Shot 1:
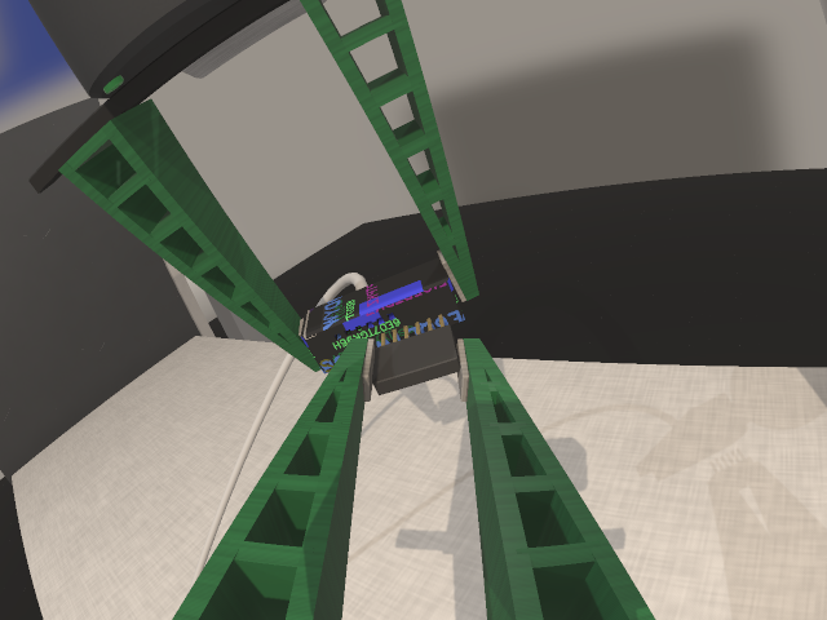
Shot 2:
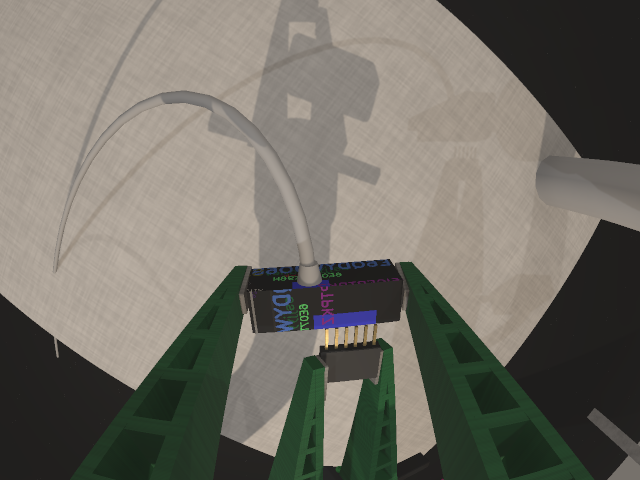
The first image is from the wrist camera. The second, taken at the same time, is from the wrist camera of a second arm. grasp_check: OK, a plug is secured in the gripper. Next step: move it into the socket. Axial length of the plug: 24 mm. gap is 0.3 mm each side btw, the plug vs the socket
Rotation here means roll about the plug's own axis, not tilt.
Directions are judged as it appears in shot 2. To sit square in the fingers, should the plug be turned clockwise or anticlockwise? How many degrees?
19 degrees anticlockwise

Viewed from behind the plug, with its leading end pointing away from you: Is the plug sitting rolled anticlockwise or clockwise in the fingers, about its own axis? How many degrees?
19 degrees anticlockwise

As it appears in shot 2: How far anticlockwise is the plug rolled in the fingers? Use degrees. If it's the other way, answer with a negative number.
-19

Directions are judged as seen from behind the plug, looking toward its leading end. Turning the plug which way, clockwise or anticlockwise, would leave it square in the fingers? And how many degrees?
19 degrees clockwise
